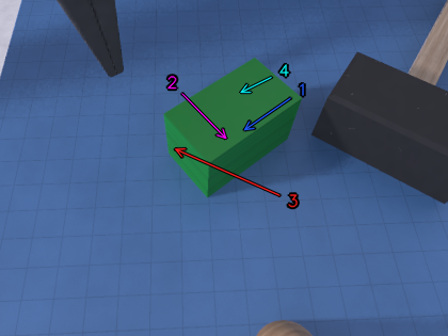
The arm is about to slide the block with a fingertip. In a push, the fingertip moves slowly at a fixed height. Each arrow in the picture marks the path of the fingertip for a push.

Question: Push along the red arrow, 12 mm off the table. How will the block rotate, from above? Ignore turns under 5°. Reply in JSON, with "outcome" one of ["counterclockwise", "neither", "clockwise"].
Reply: {"outcome": "clockwise"}
